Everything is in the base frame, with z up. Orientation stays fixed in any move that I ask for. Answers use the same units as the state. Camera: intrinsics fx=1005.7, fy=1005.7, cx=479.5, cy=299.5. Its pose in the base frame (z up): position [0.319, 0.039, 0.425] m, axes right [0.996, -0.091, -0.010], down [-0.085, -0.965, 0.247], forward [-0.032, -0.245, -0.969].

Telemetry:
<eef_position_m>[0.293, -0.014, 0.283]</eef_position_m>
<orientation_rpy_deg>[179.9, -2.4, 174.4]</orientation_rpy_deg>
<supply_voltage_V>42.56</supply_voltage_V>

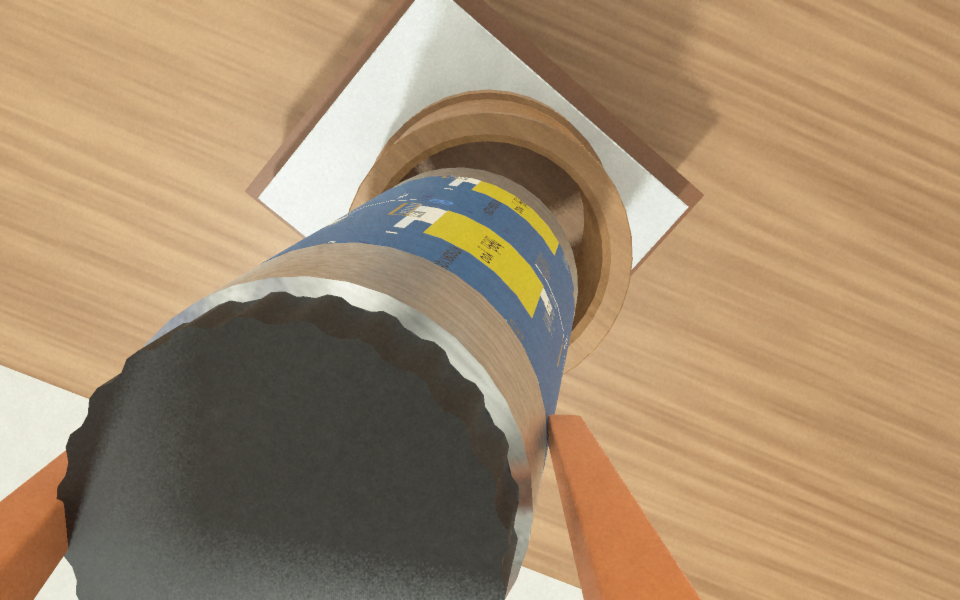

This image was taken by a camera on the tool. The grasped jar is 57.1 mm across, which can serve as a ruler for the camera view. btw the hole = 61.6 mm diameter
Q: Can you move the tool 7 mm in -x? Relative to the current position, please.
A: [-0.007, 0.000, 0.000]
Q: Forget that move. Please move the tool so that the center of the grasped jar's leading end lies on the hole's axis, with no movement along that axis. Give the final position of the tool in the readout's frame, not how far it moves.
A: [0.299, -0.013, 0.283]
